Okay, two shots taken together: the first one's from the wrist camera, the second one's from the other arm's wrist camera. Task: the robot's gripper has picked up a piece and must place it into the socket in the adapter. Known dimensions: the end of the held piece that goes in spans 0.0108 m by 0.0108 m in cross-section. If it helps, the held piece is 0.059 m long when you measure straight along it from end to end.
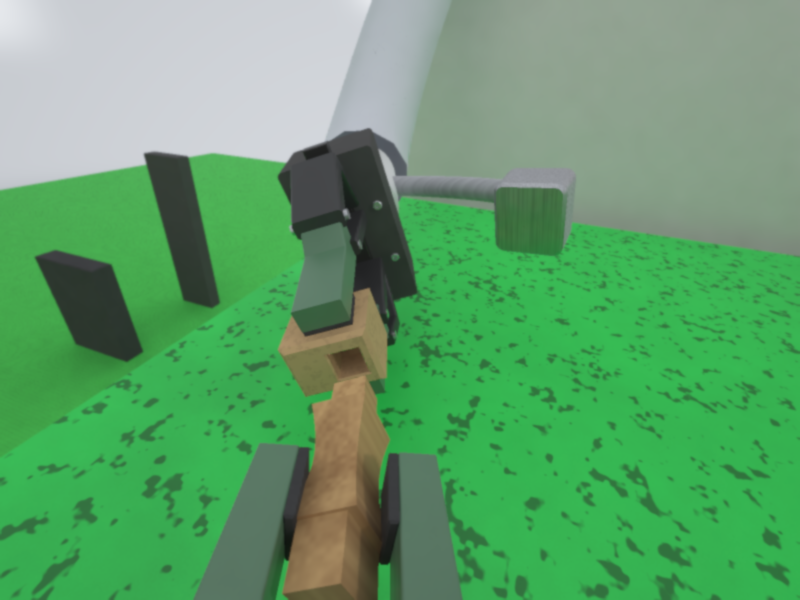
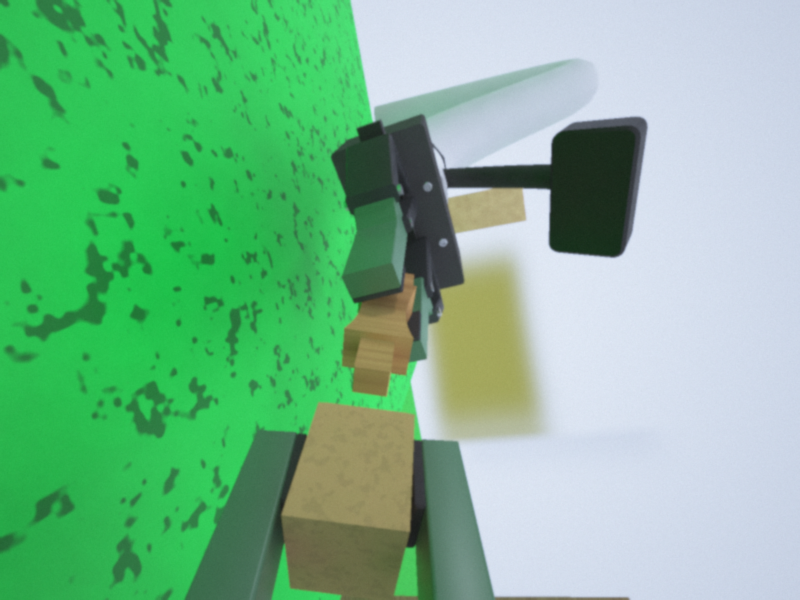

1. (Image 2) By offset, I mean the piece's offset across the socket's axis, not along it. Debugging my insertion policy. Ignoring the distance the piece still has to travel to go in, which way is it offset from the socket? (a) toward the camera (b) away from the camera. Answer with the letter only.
a
